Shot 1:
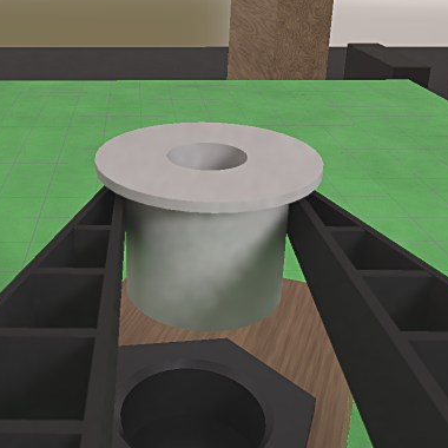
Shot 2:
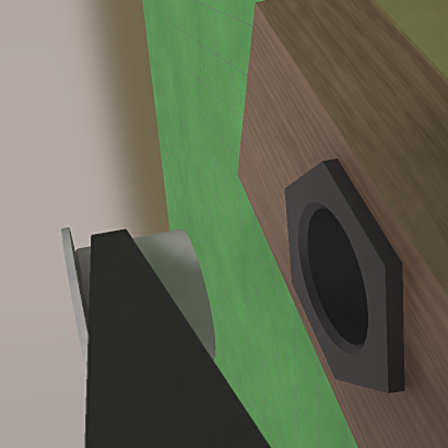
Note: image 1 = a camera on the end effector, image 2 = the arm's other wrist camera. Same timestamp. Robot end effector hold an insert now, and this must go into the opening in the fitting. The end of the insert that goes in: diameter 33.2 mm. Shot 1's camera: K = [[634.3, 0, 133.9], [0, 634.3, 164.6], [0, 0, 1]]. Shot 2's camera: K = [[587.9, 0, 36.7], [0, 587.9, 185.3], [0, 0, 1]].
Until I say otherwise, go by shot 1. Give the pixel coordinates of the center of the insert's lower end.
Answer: (202, 285)

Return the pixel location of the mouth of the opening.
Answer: (192, 408)

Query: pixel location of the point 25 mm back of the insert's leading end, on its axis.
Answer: (206, 178)

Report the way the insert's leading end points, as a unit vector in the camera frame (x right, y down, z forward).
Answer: [0.01, 0.93, 0.36]

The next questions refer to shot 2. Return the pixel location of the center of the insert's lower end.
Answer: (195, 293)

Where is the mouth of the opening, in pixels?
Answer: (329, 276)

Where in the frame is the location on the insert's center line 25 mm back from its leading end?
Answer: (97, 311)

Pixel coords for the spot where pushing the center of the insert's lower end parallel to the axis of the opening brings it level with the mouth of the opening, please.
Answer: (328, 271)

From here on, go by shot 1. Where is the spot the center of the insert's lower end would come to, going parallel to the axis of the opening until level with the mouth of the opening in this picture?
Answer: (197, 408)

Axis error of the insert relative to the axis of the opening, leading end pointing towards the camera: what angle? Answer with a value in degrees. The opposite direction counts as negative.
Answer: -1

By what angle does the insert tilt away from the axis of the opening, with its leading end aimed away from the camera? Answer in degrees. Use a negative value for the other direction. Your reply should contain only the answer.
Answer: +1

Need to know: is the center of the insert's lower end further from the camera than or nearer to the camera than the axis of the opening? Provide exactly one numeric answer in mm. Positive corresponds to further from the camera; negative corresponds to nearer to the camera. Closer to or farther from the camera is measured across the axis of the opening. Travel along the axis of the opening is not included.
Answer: 0
